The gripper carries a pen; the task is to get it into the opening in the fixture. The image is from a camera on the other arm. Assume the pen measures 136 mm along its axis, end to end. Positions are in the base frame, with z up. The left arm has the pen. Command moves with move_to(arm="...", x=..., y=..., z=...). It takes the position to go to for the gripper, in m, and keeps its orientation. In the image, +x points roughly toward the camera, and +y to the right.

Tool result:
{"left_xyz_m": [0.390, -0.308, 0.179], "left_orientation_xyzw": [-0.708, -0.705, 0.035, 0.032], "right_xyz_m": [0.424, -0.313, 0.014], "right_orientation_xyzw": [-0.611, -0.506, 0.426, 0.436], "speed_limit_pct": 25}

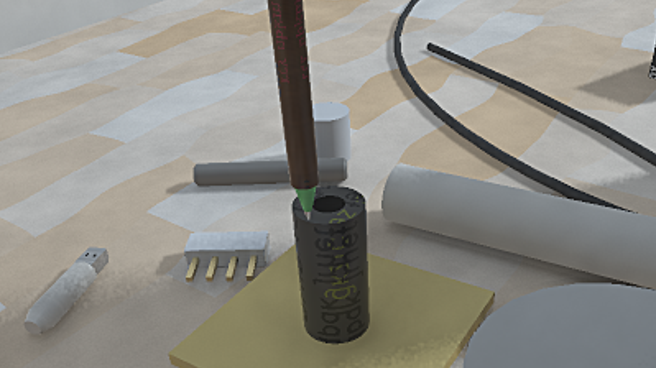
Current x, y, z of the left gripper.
[0.390, -0.308, 0.179]
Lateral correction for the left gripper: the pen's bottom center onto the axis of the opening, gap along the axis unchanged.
move_to(arm="left", x=0.377, y=-0.301, z=0.179)
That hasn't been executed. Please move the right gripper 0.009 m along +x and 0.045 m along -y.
move_to(arm="right", x=0.433, y=-0.358, z=0.014)
